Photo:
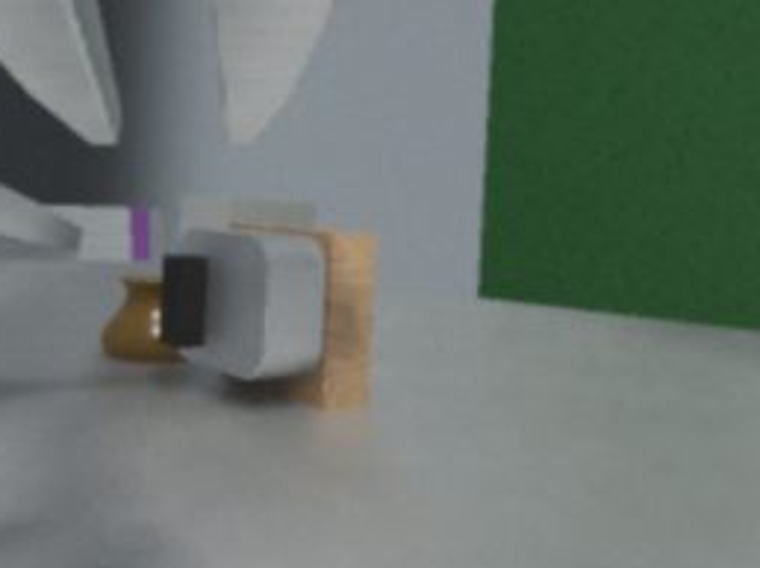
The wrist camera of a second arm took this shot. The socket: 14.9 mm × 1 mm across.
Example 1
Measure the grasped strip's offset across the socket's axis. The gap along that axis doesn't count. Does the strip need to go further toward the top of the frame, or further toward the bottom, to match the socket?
Further toward the bottom
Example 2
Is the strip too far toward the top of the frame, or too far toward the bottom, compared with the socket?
Too far toward the top
